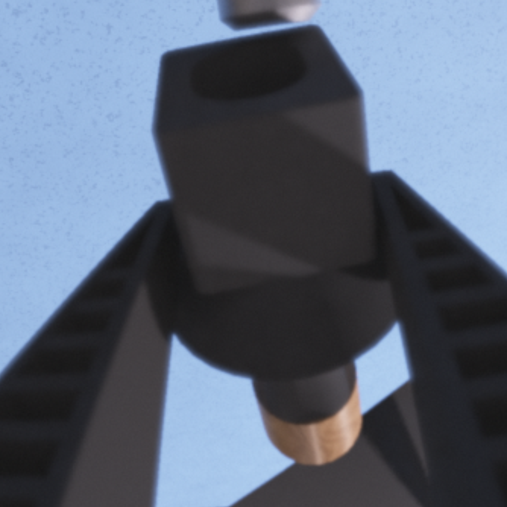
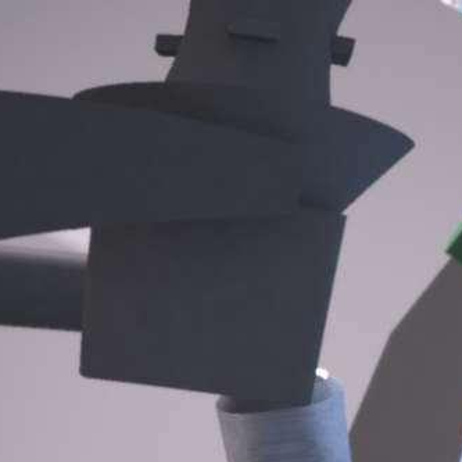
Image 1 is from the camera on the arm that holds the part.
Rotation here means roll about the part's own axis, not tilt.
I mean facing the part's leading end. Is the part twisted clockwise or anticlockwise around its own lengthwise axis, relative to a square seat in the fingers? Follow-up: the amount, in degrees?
7.0° anticlockwise
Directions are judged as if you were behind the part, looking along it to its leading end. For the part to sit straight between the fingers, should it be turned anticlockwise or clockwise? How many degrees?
7.0° anticlockwise
